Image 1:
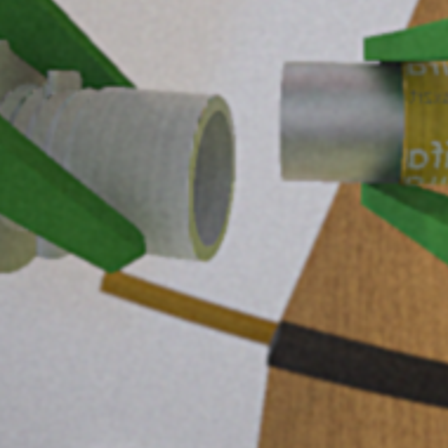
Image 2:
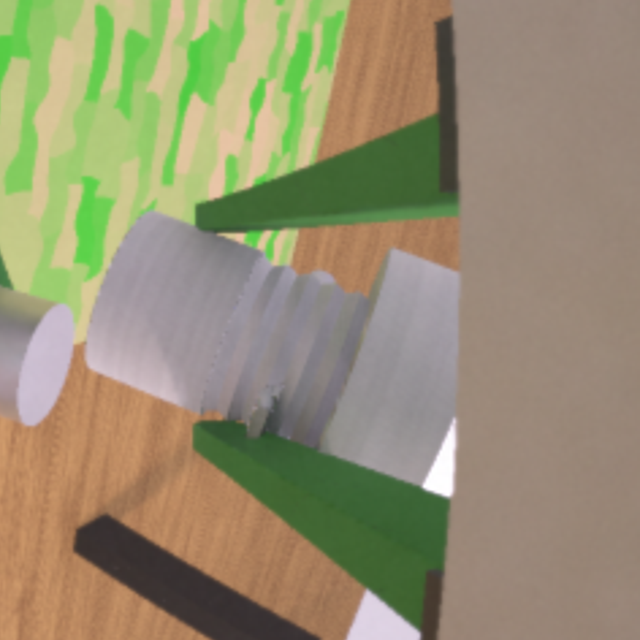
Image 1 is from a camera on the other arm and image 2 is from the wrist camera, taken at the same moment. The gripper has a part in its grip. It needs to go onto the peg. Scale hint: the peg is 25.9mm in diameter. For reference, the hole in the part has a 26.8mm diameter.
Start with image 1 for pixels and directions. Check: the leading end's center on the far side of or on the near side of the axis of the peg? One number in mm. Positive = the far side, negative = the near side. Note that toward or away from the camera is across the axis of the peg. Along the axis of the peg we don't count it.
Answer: -14.6

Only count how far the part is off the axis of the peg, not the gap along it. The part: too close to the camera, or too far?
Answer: Too close

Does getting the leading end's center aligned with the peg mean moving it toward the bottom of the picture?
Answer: no

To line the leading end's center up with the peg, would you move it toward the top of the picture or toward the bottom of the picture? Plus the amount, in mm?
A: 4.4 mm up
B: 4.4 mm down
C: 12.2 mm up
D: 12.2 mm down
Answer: C

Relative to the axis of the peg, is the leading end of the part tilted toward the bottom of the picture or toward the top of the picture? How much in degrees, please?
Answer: down, 3 deg

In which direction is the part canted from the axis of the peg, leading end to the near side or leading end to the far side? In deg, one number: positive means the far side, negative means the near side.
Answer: -7

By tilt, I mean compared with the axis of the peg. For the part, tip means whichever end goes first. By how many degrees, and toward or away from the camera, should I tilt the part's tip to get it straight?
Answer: 7 degrees, away from the camera.
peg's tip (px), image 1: [283, 121]
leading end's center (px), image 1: [214, 178]
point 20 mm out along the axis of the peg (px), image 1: [192, 118]
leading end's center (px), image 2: [122, 289]
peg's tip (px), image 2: [47, 365]
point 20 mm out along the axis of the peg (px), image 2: [139, 392]
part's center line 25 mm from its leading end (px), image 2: [242, 336]
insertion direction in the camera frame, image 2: [-0.94, -0.23, 0.24]
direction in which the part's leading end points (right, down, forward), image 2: [-0.92, -0.35, 0.19]
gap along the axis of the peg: 12.4 mm
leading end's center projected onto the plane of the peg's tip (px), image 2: [65, 274]
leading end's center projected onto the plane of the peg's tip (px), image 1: [277, 180]

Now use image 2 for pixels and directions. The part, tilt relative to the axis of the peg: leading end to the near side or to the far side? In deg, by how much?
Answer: near side, 4 deg

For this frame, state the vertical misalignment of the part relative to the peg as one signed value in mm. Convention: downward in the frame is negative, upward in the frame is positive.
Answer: +18.5 mm

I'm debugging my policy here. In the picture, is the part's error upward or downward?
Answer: Upward
